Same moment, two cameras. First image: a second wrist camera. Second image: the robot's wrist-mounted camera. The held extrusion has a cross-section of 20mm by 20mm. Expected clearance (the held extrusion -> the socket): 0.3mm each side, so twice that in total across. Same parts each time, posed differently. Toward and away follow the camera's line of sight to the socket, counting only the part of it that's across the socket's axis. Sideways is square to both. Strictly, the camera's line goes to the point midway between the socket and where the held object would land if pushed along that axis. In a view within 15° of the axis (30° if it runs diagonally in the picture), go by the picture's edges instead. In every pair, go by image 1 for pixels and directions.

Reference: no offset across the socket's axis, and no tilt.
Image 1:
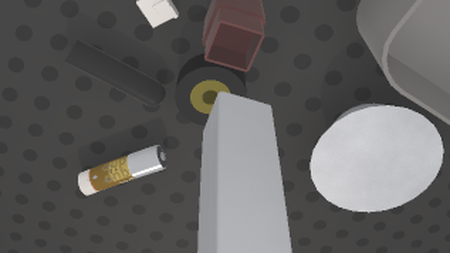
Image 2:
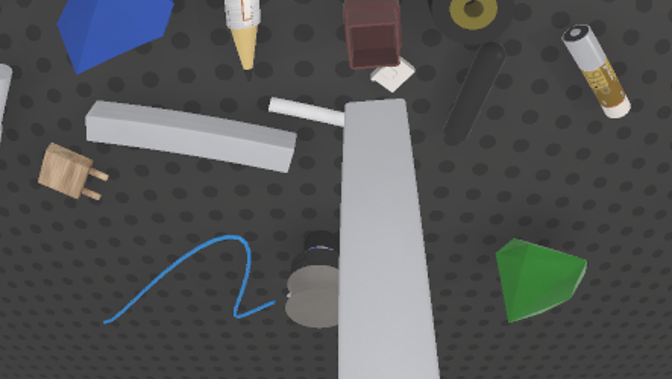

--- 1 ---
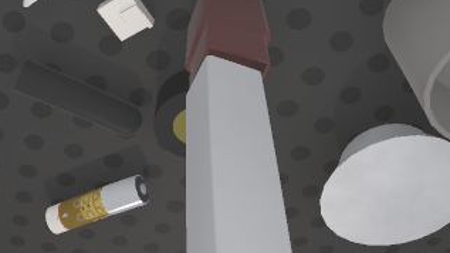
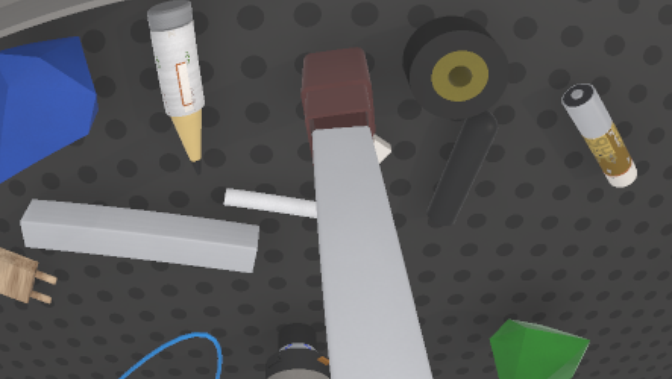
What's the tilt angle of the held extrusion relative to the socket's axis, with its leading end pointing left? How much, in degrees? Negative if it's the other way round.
1.0
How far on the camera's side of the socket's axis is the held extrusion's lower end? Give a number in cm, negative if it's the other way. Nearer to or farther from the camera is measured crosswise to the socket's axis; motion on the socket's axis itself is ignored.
0.11
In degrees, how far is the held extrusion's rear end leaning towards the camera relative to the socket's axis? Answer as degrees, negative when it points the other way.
-2.7
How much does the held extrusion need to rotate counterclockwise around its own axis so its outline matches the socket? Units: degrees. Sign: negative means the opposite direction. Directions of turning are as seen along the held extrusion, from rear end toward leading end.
5.0
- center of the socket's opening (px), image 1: (228, 79)
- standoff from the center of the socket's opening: 0.52 cm

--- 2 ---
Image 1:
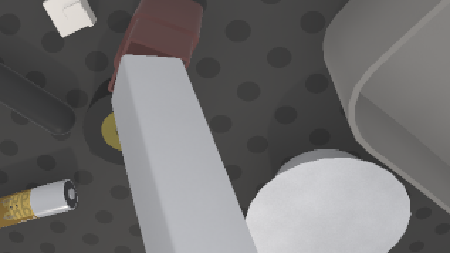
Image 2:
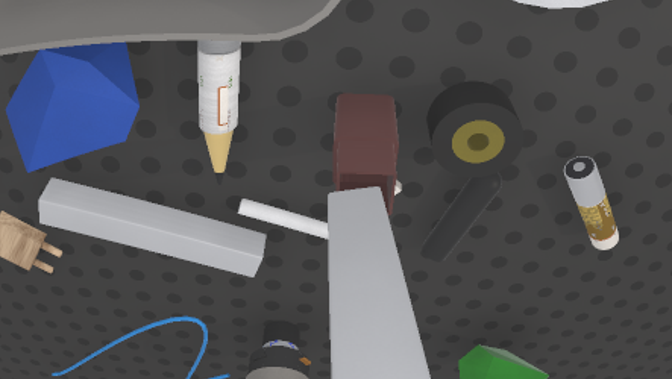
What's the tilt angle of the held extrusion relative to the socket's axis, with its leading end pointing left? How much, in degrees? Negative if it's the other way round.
18.9
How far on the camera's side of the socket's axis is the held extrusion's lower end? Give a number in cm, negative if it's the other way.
0.34
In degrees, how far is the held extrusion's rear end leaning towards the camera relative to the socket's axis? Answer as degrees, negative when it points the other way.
-4.9
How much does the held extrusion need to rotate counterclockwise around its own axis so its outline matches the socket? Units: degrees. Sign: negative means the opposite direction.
-8.3
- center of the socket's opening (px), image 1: (147, 74)
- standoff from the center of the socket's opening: 1.08 cm

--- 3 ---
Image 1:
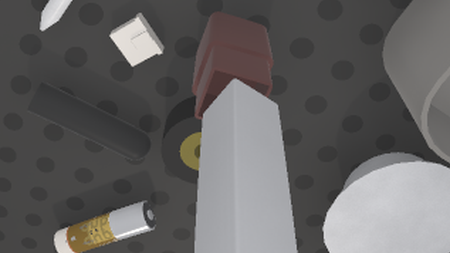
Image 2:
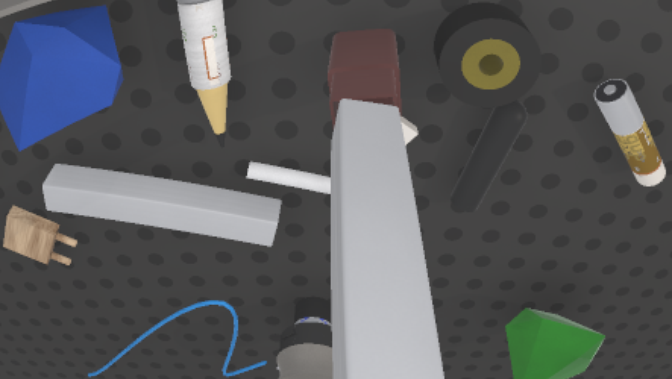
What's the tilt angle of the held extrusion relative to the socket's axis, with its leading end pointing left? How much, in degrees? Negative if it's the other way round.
-0.9
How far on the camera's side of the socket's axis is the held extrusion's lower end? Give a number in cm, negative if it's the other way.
-0.09
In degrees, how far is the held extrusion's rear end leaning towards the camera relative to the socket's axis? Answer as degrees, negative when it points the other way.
-2.4
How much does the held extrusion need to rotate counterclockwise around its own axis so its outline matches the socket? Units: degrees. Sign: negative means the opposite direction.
16.8
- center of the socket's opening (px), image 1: (232, 100)
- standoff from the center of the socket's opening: 0.61 cm

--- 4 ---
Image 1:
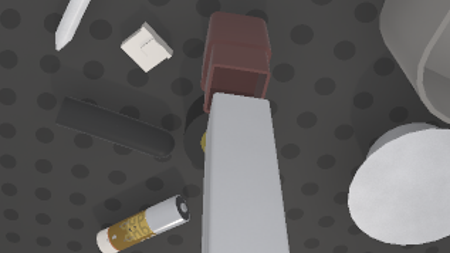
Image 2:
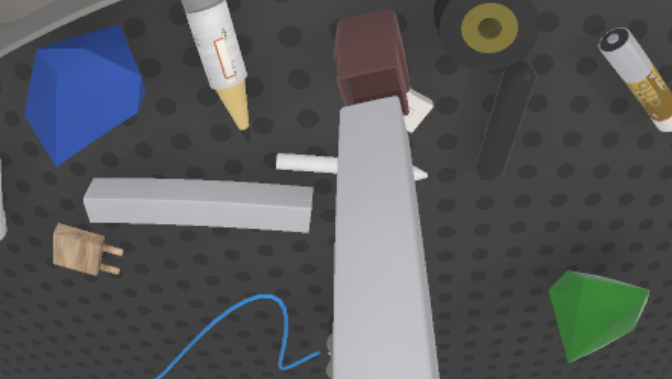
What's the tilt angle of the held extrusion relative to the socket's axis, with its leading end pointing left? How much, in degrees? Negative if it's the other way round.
0.0
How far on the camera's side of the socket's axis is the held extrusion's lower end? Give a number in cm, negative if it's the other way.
0.00
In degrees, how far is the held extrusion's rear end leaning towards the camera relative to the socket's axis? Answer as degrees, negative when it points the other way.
-0.2
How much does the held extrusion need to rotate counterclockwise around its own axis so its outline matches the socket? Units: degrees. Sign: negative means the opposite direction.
0.0
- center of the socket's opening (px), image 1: (236, 92)
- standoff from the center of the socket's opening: 2.04 cm

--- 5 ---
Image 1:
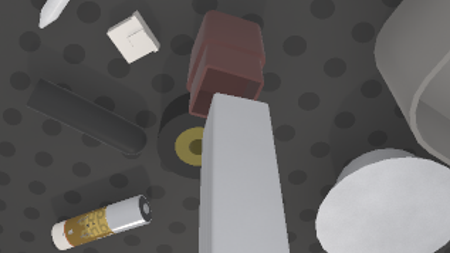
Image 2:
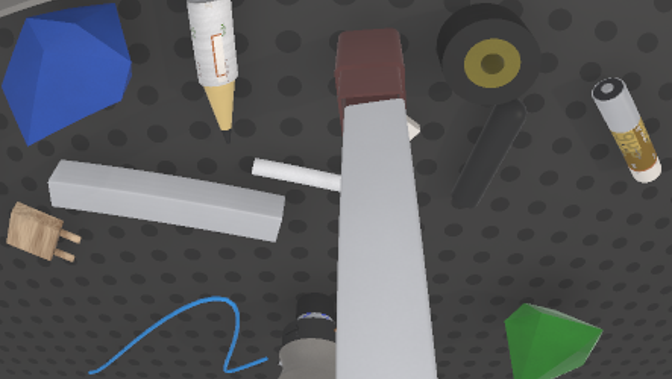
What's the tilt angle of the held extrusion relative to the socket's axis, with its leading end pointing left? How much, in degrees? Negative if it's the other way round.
0.2
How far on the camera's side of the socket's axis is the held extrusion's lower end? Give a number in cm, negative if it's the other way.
-0.36
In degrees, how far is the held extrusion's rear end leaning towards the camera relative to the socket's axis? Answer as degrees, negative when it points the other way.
0.0
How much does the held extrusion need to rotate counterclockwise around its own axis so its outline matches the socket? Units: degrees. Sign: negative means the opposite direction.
-4.9
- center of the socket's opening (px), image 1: (225, 97)
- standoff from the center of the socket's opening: 1.15 cm
